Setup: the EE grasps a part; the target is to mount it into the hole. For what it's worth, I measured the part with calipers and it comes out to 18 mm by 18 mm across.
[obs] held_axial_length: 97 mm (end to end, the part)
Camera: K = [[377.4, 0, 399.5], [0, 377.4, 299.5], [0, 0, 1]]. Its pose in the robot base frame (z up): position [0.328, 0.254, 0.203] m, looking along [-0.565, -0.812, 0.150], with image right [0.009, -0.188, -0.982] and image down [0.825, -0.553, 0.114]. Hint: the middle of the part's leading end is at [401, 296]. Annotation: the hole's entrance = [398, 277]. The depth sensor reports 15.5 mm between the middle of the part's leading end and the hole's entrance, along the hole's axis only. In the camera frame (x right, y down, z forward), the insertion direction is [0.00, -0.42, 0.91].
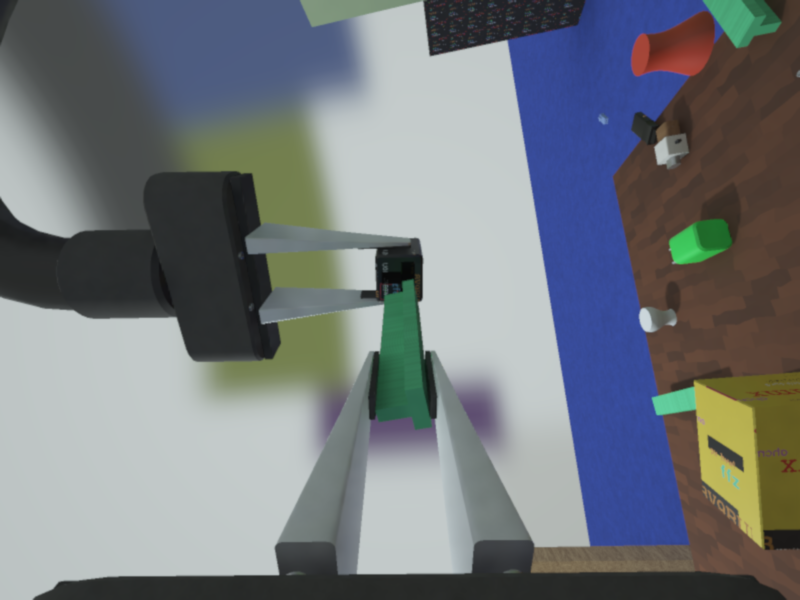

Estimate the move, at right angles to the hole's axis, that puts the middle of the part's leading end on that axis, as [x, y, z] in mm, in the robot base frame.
[-2.9, 5.0, 0.6]
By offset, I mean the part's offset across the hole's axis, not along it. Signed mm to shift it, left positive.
2 mm
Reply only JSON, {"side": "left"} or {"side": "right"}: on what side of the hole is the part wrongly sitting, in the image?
{"side": "right"}
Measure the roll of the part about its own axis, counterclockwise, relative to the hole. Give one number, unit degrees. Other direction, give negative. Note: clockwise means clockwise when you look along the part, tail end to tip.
11
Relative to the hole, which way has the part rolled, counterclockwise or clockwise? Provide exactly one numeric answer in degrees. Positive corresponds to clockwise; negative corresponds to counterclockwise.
-11
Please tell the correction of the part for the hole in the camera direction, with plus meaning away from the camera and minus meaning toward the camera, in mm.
-6 mm
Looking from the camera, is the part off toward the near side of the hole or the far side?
Far side
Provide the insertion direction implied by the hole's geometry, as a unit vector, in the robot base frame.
[-0.86, -0.50, 0.09]
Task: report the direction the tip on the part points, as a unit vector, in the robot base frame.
[-0.86, -0.50, 0.09]
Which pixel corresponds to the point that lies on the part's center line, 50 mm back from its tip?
[401, 341]
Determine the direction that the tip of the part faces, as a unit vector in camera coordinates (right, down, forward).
[0.00, -0.42, 0.91]
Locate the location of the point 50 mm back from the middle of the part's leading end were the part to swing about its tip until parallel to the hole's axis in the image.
[401, 341]
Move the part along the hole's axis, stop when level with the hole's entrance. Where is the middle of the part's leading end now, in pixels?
[400, 286]
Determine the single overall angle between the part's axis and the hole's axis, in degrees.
0°
